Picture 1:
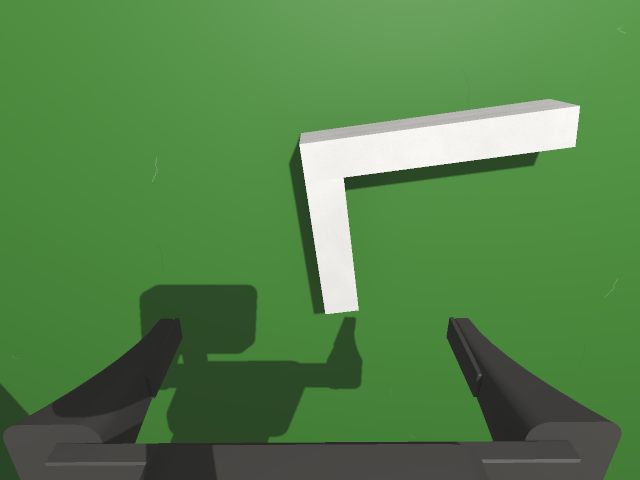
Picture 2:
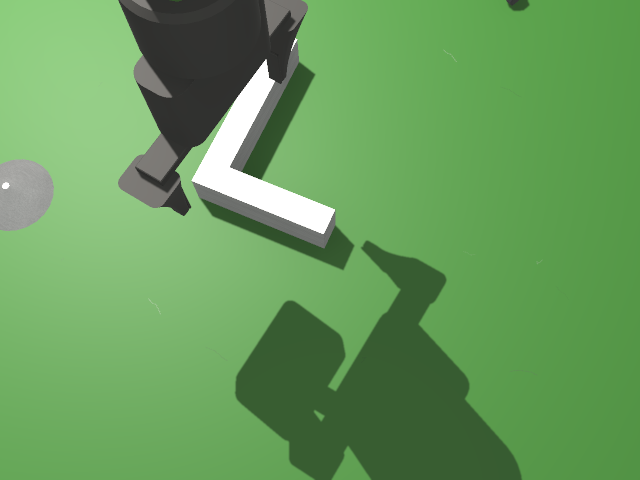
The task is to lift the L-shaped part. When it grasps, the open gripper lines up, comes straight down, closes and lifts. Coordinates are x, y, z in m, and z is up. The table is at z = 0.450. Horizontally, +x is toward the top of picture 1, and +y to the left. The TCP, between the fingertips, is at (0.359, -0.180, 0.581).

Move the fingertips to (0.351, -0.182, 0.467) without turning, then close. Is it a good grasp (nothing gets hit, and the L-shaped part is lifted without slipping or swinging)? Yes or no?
Yes

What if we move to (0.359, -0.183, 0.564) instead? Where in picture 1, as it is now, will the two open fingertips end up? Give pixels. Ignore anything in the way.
(200, 302) and (443, 301)

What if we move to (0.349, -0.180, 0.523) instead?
(216, 276) and (413, 276)

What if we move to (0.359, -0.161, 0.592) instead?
(118, 346) and (403, 345)

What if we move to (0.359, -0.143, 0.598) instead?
(59, 357) and (354, 356)
